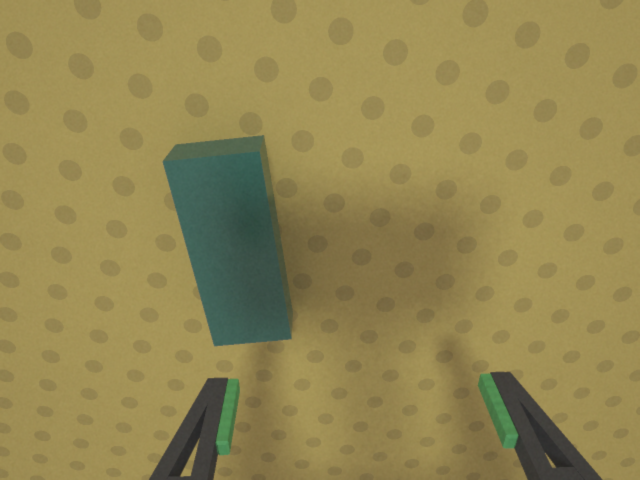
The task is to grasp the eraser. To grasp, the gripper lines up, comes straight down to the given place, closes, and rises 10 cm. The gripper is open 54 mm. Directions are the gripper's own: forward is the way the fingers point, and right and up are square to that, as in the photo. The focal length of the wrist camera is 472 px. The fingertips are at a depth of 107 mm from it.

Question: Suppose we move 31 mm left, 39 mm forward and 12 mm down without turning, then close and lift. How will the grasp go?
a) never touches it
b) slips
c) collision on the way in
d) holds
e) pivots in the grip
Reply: d
